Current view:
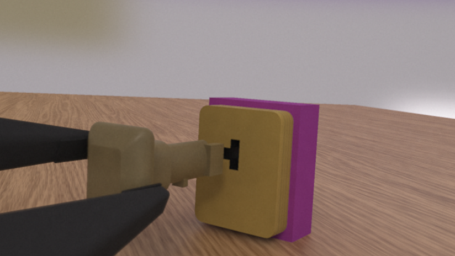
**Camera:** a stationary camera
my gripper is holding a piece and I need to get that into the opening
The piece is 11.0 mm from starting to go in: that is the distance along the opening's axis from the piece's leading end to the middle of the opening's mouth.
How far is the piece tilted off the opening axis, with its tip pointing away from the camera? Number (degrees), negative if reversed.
0

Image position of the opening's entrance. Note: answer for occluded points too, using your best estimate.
[226, 153]

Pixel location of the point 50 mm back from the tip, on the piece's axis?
[126, 170]

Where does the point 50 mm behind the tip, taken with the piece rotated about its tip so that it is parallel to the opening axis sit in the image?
[126, 170]

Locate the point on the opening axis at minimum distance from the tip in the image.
[211, 155]

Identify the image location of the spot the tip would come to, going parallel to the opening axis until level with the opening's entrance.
[226, 154]
